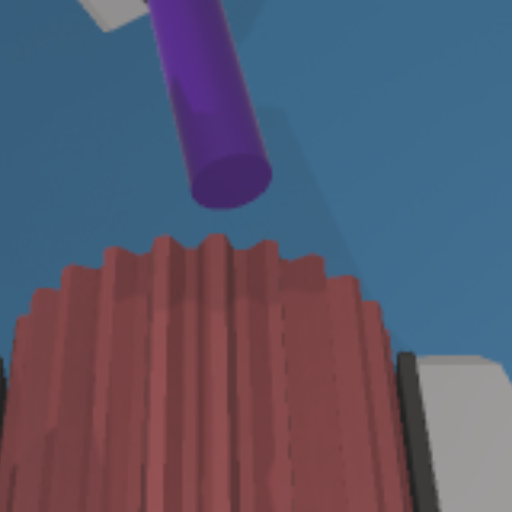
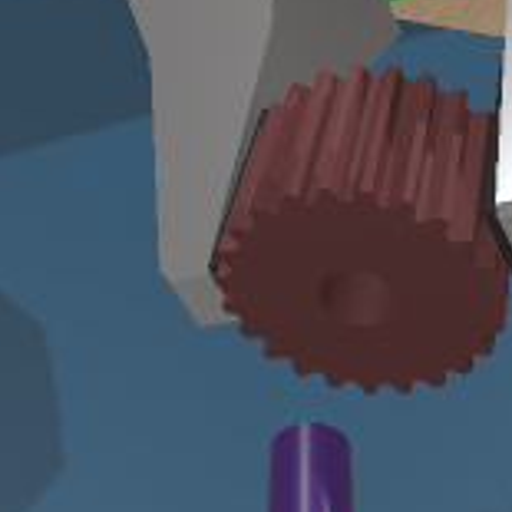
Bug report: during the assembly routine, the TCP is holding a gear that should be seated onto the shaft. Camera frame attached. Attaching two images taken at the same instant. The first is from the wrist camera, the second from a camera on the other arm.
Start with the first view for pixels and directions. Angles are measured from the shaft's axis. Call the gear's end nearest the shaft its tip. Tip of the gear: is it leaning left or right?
Right.
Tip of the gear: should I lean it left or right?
Left.
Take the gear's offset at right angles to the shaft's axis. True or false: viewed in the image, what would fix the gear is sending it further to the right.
True
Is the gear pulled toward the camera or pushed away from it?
pulled
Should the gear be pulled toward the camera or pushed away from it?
pushed
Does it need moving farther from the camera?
Yes.
